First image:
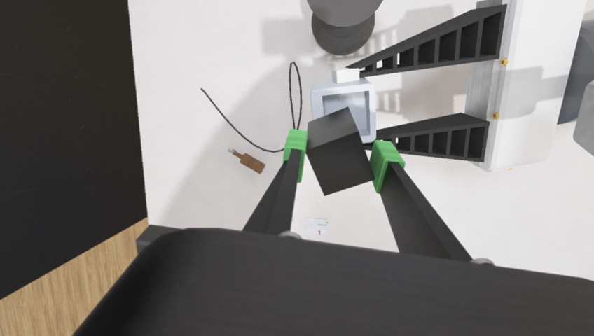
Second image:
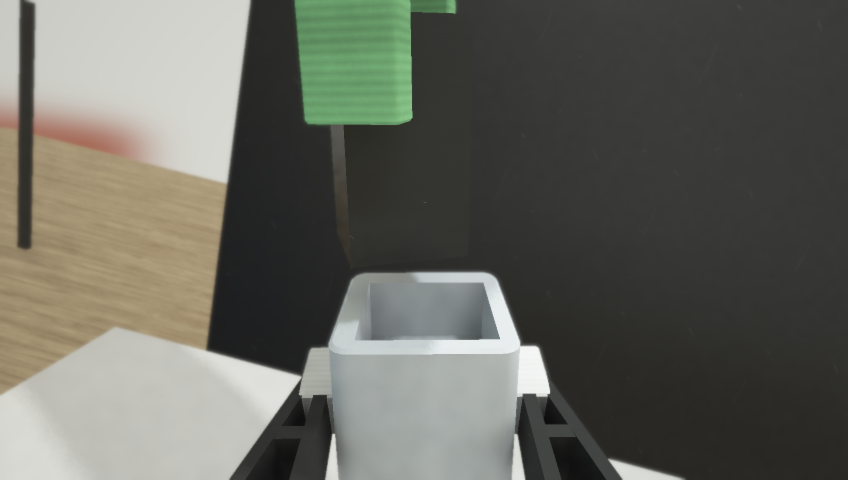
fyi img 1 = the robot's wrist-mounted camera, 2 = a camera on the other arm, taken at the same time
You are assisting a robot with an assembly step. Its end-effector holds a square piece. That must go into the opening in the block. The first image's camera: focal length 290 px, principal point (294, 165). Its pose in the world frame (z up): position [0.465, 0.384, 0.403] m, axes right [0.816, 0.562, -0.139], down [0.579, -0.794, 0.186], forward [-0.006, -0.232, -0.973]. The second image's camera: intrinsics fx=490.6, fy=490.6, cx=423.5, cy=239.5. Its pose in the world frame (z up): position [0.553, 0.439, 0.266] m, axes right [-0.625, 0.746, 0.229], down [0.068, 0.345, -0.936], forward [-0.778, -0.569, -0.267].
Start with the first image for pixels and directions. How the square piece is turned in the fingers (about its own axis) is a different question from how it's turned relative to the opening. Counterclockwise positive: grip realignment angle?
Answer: -29.4°

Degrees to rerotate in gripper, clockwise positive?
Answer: +29.4°

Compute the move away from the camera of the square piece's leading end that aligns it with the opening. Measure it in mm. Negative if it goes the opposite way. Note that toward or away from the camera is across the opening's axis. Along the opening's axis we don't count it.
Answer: -4.8

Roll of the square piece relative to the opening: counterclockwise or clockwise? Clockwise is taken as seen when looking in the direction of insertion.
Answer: counterclockwise

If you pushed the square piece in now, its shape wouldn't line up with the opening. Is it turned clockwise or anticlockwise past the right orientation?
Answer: It's turned anticlockwise past it.
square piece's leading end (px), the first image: (335, 133)
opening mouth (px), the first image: (346, 116)
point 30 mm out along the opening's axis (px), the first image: (351, 131)
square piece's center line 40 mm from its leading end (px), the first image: (339, 160)
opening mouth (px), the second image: (426, 307)
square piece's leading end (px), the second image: (397, 243)
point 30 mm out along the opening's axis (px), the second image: (426, 166)
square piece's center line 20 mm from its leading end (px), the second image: (395, 151)
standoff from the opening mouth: 11.8 mm
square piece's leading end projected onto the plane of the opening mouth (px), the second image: (399, 292)
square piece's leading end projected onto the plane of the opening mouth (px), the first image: (334, 127)

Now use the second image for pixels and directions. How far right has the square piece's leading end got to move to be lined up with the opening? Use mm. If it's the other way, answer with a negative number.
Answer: 6.0

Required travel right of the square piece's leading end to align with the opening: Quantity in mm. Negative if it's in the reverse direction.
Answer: 6.0
